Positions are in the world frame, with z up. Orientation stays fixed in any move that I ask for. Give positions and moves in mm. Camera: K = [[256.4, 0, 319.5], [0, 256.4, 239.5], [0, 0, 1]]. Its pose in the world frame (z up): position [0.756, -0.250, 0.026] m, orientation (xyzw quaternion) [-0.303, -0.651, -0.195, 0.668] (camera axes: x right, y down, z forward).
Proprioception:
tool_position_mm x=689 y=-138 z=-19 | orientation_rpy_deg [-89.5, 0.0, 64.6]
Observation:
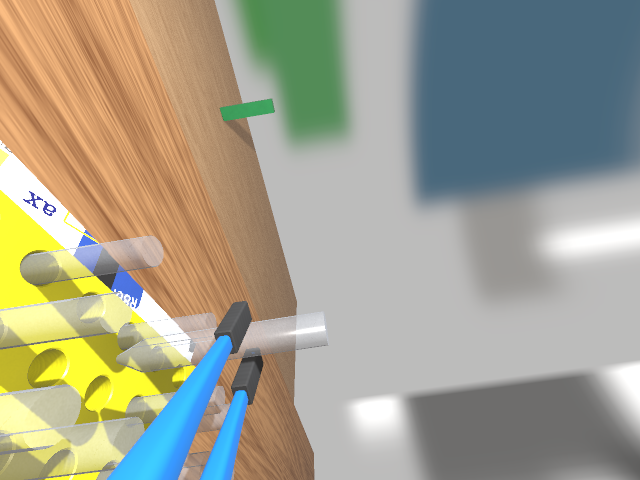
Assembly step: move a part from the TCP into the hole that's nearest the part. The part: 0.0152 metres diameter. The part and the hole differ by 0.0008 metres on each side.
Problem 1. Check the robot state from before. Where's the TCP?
x=689 y=-138 z=-19
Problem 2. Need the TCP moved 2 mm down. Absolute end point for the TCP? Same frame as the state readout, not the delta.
x=689 y=-138 z=-21
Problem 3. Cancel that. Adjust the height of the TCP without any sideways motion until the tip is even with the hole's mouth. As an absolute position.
x=689 y=-138 z=-50
